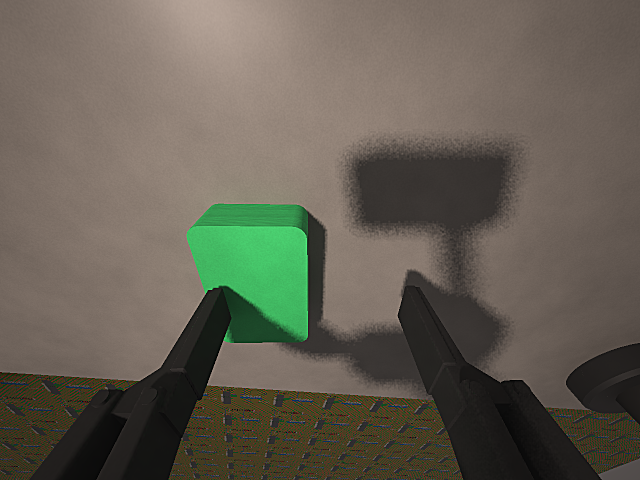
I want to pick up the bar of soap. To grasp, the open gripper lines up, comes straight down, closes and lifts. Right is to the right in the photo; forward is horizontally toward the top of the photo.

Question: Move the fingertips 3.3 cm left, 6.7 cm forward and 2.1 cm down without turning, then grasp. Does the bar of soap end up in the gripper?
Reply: No.

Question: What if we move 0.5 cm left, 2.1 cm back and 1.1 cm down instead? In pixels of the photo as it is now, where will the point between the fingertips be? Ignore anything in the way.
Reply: (307, 312)

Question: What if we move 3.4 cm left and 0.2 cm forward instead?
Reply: (250, 300)

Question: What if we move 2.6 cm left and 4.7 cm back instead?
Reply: (275, 354)

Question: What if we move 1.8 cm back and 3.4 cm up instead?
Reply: (316, 388)
